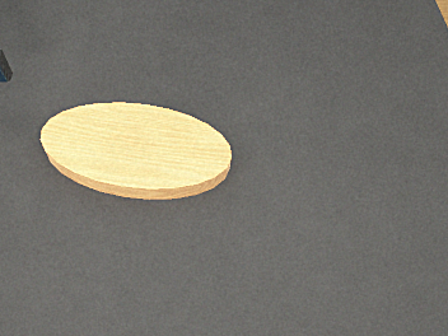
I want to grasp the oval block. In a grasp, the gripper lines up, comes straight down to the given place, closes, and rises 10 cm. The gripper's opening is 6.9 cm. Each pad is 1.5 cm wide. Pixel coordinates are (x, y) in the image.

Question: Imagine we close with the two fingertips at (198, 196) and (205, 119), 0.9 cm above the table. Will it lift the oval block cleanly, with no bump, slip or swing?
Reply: Yes
